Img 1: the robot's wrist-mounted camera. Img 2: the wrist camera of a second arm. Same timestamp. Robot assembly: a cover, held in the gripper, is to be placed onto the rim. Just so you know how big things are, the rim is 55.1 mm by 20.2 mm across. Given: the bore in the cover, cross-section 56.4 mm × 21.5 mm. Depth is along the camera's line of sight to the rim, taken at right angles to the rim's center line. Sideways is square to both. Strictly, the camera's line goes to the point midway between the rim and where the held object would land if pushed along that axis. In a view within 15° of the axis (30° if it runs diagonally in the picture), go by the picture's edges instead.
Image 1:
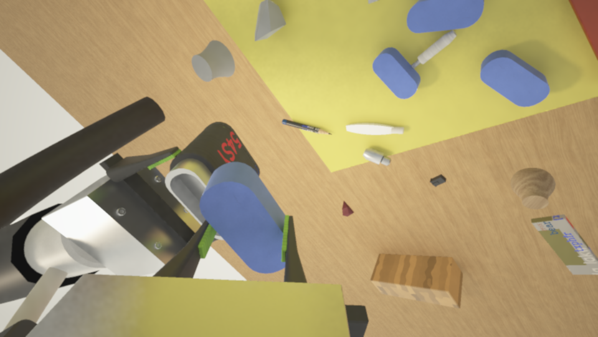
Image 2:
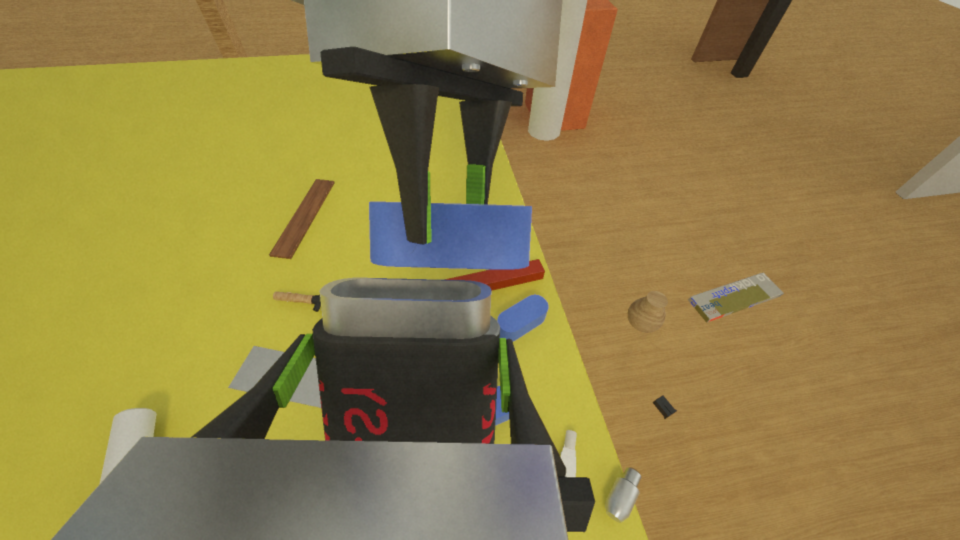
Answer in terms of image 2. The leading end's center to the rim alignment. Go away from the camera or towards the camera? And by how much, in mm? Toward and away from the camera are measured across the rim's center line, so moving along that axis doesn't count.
towards, 25 mm
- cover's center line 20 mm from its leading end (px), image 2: [451, 210]
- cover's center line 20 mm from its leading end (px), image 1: [251, 229]
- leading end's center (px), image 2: [450, 262]
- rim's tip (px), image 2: [407, 288]
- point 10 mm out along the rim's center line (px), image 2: [406, 259]
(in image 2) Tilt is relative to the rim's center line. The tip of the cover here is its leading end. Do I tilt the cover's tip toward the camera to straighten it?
No.
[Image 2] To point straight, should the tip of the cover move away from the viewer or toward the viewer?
away
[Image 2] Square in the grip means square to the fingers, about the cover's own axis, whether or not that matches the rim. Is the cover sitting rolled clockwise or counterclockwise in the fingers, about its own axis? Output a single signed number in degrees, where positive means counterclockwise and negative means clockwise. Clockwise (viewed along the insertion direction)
+30
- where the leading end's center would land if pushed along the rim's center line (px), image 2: [450, 266]
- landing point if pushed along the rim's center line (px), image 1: [253, 205]
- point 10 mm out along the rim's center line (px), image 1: [198, 218]
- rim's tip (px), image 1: [204, 207]
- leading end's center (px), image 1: [253, 207]
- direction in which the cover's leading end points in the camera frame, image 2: [-0.03, 0.98, 0.19]
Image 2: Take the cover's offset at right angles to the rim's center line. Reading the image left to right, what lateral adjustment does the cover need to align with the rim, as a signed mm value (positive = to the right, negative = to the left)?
-15 mm
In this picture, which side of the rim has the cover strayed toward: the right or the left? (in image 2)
It has strayed toward the right.
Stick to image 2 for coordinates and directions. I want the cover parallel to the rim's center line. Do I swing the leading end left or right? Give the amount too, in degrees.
right, 1°
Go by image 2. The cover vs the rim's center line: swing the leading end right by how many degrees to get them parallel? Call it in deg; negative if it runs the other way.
+1
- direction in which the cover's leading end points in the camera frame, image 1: [-0.12, -0.42, 0.90]
